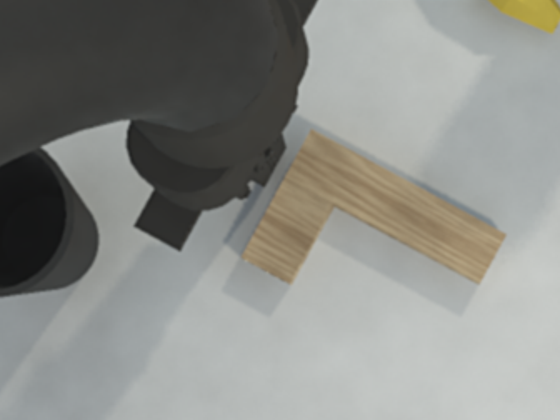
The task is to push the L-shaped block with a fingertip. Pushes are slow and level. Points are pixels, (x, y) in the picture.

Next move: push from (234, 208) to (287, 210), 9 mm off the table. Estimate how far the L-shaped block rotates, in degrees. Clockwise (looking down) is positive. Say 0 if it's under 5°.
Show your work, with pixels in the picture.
In the picture, it goes mostly right.
The center of mass is at (364, 214).
The push's line passes through the center of mass.
Pushing right, through the center of mass, slides it with almost no turn.
Answer: 0
